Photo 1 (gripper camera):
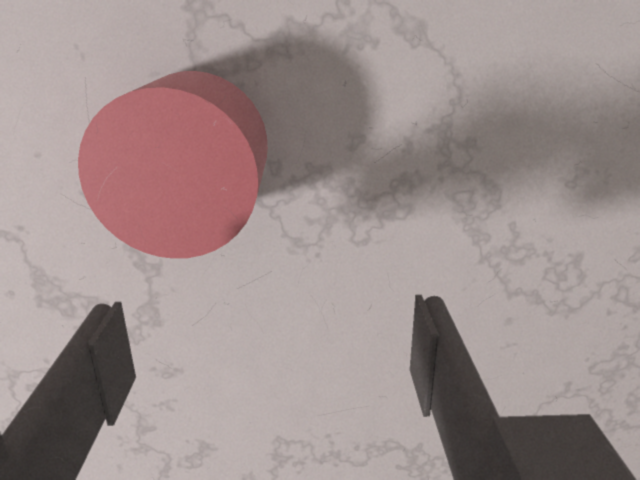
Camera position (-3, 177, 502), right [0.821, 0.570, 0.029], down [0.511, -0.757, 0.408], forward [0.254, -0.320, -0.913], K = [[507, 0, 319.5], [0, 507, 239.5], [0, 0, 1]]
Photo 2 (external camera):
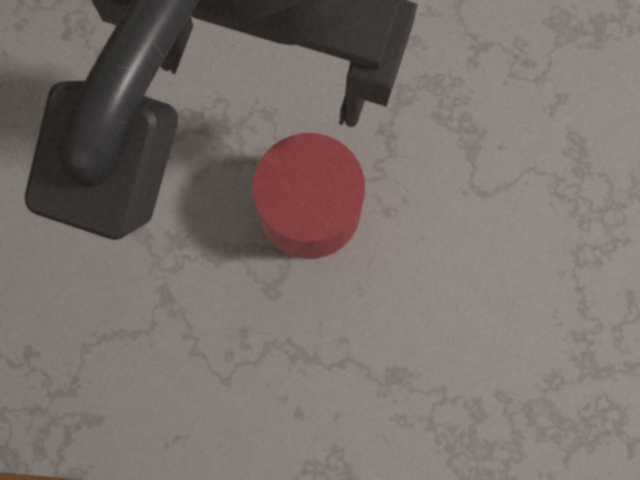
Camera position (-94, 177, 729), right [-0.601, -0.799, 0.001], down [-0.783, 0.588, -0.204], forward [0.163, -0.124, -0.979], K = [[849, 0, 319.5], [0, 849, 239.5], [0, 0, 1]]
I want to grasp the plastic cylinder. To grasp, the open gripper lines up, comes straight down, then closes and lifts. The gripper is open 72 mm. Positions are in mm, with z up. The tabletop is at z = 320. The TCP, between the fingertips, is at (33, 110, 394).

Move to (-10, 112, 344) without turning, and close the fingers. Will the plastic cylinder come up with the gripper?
Yes.

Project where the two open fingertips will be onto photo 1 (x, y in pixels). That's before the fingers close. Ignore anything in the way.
(58, 182) and (284, 178)

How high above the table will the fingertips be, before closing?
24 mm

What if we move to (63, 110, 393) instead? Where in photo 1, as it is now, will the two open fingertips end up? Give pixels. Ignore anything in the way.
(232, 390) and (497, 383)
